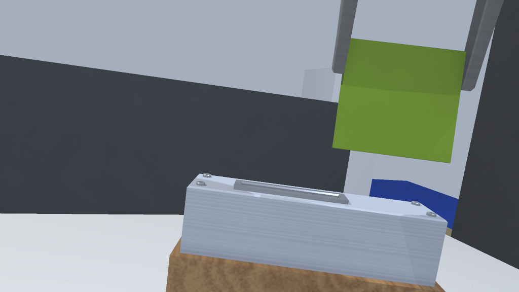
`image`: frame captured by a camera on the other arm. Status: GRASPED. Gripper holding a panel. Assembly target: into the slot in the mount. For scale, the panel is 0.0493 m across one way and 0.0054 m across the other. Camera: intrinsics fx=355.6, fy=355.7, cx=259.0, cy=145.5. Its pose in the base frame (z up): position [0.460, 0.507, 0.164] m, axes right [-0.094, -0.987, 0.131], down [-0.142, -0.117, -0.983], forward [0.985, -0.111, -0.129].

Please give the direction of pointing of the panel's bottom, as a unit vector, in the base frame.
[-0.11, 0.01, -0.99]

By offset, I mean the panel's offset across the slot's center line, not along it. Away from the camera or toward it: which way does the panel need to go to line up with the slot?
away

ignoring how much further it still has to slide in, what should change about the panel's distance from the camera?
make it farther

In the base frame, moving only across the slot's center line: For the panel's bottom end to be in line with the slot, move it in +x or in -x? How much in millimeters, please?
+x, 26.4 mm

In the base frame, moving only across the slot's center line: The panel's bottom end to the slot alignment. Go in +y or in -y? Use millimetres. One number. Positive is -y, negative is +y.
-35.4

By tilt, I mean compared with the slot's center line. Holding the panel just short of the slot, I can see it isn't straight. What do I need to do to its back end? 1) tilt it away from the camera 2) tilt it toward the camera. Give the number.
2

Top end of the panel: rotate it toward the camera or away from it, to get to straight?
Toward

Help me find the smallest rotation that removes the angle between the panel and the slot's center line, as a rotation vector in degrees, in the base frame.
[-1, -6, 0]
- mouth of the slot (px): (290, 189)
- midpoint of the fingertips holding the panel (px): (400, 81)
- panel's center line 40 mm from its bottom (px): (402, 63)
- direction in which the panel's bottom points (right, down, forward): [-0.13, 0.99, 0.02]
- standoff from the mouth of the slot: 26.3 mm
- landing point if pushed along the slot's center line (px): (379, 213)
